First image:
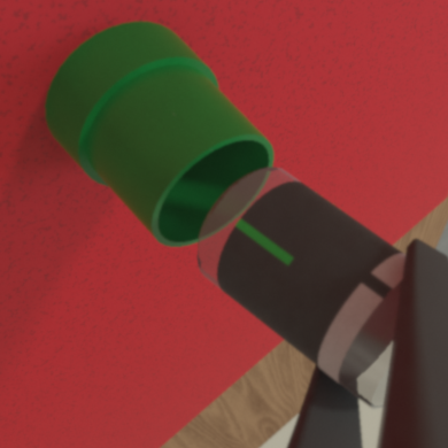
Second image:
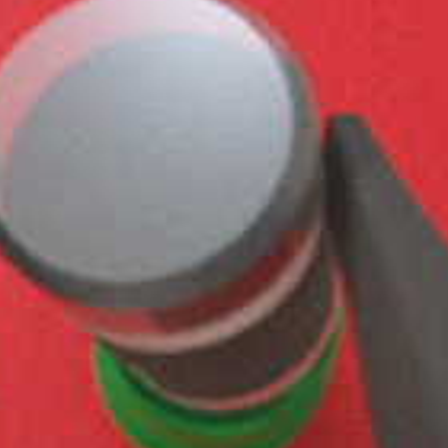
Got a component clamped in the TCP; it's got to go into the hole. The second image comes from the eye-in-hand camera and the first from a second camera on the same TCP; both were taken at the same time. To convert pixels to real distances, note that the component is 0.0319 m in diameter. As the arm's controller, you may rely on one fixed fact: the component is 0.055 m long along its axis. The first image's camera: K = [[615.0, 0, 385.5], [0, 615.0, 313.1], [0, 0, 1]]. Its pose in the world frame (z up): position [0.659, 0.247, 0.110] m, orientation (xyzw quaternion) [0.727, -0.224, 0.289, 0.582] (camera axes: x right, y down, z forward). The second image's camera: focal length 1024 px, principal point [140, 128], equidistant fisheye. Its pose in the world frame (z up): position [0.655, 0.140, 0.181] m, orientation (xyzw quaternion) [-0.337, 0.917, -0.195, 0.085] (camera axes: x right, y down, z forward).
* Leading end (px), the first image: [242, 221]
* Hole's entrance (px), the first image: [216, 193]
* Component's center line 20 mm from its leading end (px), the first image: [304, 267]
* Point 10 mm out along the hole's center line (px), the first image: [242, 221]
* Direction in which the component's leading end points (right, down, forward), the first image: [-0.78, -0.57, 0.24]
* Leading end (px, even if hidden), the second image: [222, 295]
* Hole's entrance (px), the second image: [218, 313]
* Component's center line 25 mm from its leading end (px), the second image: [190, 237]
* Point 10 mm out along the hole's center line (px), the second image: [222, 294]
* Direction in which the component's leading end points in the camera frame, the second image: [0.22, 0.42, 0.88]
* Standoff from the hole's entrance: 10 mm
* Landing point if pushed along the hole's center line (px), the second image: [218, 313]
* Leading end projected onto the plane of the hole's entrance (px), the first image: [216, 193]
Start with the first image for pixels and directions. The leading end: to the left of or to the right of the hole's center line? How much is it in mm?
0 mm
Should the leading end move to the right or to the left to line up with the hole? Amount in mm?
0 mm
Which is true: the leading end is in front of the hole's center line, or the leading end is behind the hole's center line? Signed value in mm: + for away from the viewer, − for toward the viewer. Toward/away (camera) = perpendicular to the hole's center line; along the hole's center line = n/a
0
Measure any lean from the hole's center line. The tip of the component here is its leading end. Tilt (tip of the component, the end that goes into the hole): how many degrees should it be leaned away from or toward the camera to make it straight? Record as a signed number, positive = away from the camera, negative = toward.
-6°
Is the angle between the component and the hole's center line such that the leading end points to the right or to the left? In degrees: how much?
Left, 9 deg
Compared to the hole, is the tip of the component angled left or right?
Left.
